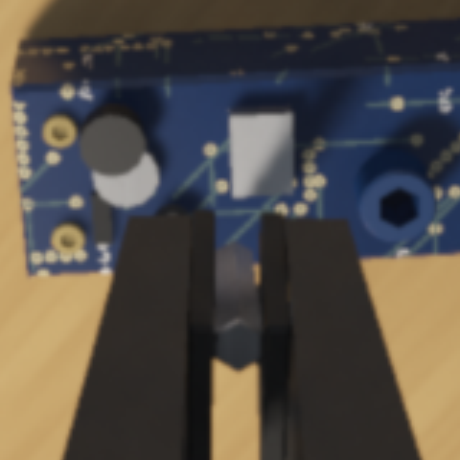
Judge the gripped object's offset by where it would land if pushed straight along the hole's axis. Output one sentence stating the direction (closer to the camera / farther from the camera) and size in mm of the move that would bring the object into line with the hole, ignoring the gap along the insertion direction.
Move it 1.5 mm closer to the camera.

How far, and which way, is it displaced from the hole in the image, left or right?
20.1 mm left

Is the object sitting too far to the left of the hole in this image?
Yes

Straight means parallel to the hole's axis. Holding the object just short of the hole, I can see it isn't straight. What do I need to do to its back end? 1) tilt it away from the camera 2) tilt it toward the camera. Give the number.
1

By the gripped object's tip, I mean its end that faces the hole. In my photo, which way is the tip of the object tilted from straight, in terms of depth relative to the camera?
Away from the camera

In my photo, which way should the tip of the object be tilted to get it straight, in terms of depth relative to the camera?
Toward the camera
